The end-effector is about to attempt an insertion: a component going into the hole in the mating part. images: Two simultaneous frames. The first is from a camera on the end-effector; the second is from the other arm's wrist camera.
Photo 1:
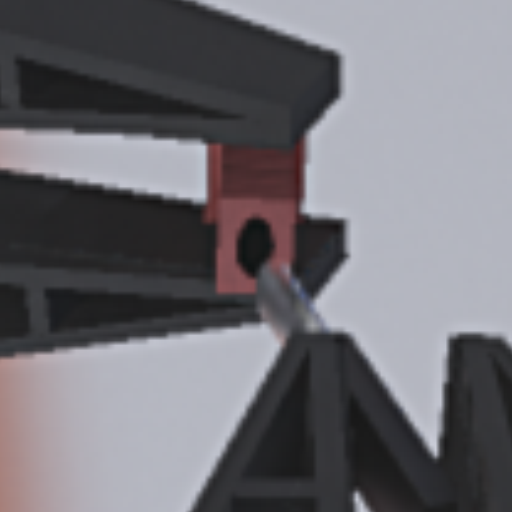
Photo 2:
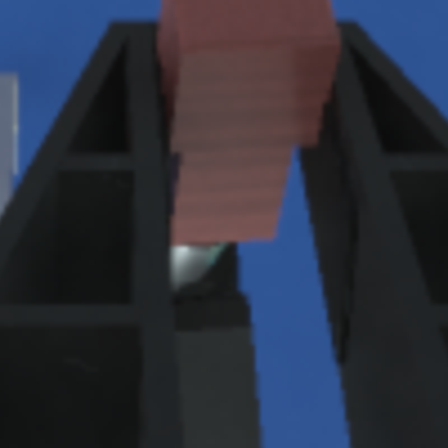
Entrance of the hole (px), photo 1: [255, 247]
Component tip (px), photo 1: [271, 287]
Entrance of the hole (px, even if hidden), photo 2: [216, 211]
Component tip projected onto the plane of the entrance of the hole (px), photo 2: [204, 197]
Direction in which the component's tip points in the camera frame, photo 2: [0.10, -0.30, -0.95]
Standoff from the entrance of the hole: 6.0 mm
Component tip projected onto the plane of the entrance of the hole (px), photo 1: [271, 256]

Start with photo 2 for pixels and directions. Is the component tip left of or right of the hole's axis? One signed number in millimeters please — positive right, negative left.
-1.3

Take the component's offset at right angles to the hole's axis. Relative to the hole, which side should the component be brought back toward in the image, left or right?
Right
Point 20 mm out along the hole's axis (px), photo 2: [197, 319]
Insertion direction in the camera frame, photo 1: [0.05, -0.58, 0.81]
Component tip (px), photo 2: [199, 232]

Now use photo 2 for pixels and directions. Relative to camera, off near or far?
Far

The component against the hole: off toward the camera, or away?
away

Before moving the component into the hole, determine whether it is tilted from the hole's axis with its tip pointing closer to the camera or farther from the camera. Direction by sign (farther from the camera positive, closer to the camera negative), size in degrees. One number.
-18
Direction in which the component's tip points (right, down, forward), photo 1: [-0.28, -0.58, 0.76]
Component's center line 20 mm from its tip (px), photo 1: [349, 405]
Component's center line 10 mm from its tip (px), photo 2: [184, 256]
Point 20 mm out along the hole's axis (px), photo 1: [253, 358]

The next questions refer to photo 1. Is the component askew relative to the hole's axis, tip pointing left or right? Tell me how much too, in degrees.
19° left
